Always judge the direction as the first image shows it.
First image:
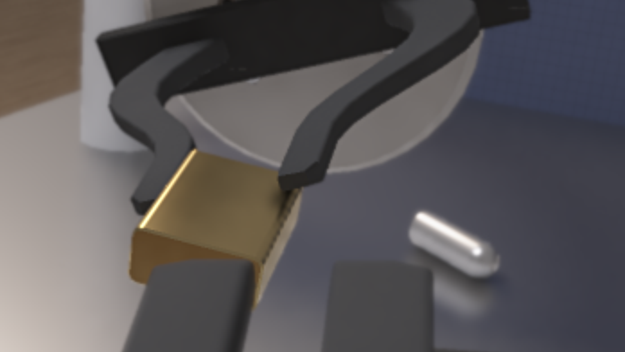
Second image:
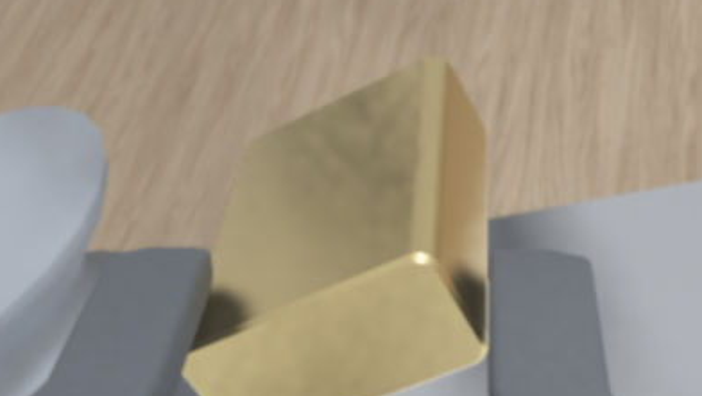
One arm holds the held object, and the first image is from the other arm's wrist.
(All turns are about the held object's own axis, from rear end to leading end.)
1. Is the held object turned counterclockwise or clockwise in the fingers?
Clockwise
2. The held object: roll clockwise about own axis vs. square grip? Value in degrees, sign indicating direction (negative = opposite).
27
